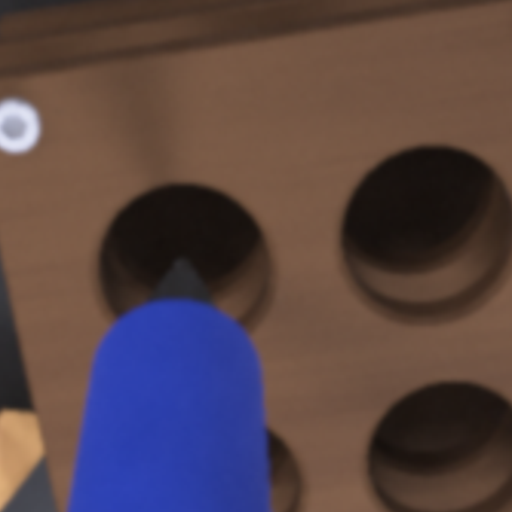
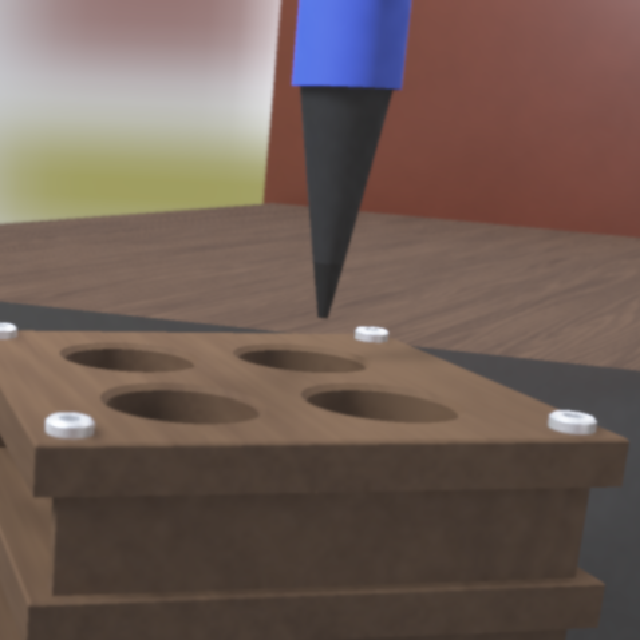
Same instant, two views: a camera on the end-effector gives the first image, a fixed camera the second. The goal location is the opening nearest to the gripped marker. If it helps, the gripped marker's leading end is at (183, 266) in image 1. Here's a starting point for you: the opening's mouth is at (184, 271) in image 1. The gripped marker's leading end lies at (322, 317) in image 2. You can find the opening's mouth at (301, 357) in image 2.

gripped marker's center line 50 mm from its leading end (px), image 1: (174, 420)
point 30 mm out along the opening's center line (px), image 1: (180, 352)
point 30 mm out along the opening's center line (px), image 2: (318, 188)
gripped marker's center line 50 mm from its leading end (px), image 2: (352, 23)
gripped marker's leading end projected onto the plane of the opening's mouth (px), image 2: (318, 358)
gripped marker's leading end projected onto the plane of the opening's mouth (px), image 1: (184, 248)
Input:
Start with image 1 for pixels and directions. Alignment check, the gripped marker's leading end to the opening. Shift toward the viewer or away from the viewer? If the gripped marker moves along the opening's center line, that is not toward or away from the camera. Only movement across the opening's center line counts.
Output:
away
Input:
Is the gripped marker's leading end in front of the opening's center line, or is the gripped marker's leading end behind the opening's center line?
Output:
in front
